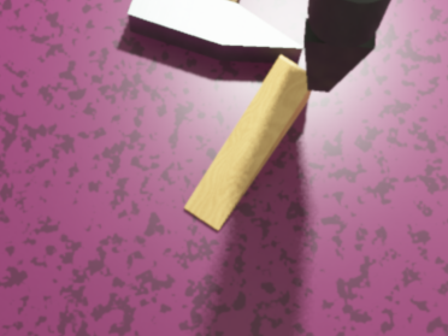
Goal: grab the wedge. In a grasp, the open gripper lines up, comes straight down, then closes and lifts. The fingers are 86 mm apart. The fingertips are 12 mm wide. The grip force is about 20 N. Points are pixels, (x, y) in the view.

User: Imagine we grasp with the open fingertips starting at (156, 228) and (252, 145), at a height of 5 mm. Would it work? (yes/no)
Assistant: no
